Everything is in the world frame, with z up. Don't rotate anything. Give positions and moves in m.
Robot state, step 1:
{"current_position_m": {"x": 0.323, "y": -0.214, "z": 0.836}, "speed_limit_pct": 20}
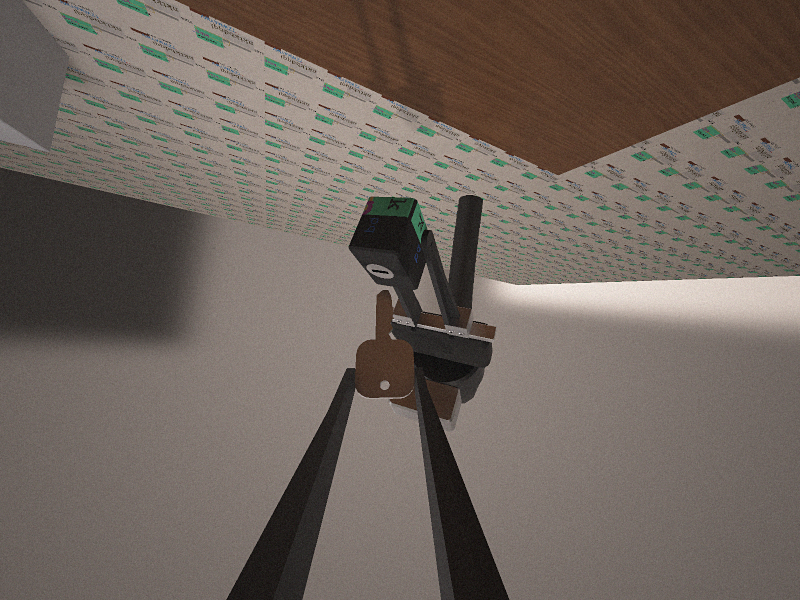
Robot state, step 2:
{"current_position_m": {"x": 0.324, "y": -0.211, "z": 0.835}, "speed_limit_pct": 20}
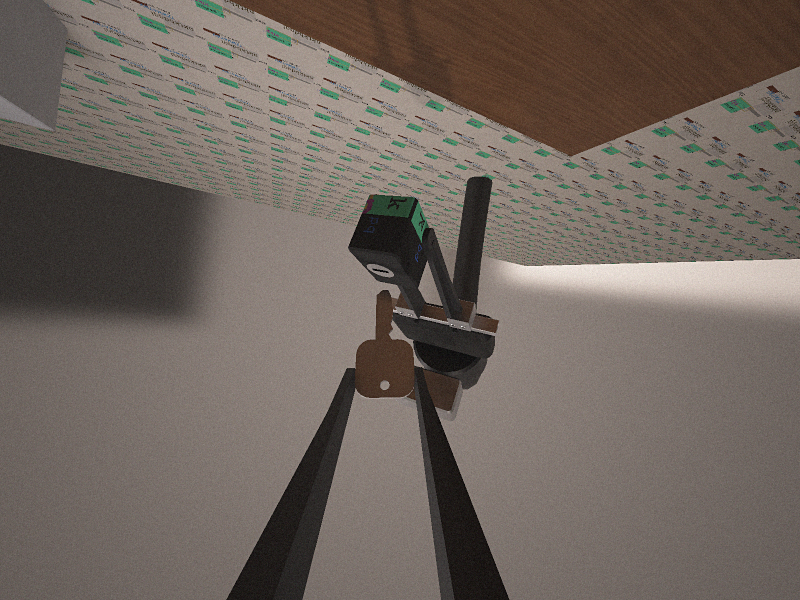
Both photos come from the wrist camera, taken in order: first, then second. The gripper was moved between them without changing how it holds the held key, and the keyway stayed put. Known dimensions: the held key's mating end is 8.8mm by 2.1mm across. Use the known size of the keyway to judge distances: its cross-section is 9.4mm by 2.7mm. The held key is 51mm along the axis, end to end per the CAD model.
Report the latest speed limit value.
20%
